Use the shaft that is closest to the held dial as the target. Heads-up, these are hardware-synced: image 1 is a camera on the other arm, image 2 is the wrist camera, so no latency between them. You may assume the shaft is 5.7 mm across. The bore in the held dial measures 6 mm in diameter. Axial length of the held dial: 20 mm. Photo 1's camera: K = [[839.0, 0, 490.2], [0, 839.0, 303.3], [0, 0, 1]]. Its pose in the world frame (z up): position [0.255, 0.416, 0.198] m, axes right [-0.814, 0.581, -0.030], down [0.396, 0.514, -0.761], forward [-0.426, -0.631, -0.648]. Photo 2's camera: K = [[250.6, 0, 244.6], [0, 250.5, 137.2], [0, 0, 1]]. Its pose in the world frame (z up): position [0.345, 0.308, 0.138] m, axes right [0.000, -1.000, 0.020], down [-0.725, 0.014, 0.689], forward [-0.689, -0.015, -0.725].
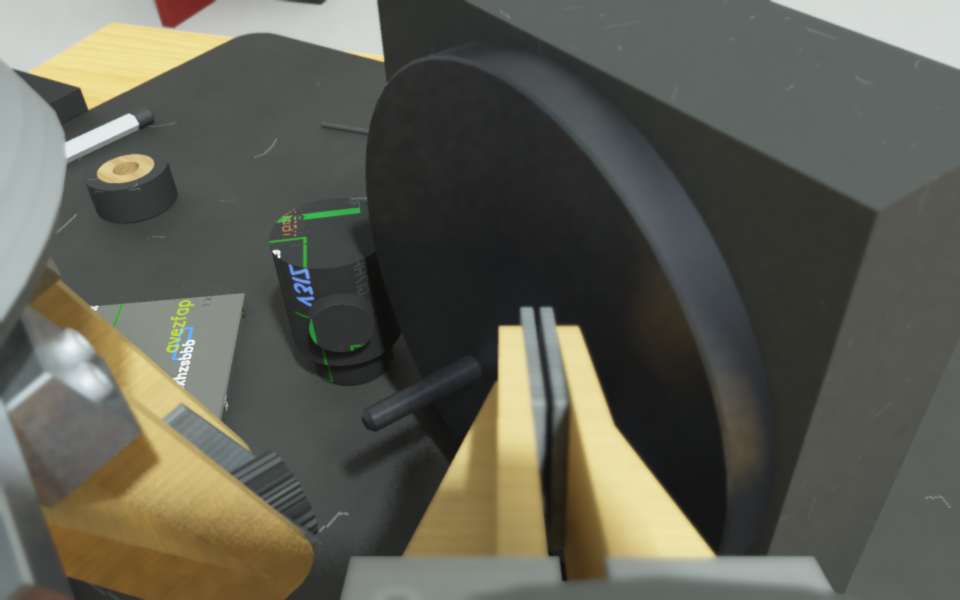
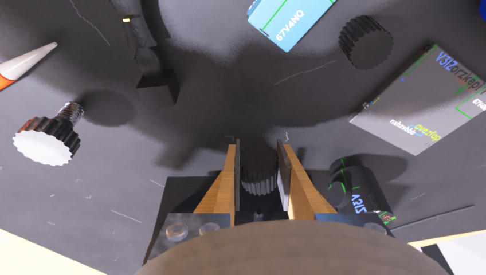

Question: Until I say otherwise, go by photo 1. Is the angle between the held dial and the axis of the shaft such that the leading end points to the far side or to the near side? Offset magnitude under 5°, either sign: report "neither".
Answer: neither

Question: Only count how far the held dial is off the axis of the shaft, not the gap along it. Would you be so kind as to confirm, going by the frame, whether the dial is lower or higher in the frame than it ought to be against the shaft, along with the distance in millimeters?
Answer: Lower, 5.8 mm

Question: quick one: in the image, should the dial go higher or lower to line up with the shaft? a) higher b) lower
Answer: a

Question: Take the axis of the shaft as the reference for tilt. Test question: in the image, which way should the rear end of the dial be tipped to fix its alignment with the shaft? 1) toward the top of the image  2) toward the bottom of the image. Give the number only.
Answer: 1

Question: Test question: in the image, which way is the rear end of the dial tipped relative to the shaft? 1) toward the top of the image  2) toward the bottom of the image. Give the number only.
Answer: 2

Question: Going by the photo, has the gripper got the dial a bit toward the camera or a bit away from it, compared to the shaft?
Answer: A bit away from the camera, 7.4 mm.

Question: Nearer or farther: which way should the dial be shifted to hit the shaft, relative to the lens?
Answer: Nearer
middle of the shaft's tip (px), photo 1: [364, 423]
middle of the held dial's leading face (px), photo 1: [292, 491]
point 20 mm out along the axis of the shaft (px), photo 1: [281, 466]
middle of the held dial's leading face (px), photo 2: [259, 180]
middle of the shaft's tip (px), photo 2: [258, 212]
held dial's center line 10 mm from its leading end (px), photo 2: [258, 169]
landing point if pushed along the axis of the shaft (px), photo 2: [258, 198]
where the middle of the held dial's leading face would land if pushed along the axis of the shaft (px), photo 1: [369, 450]
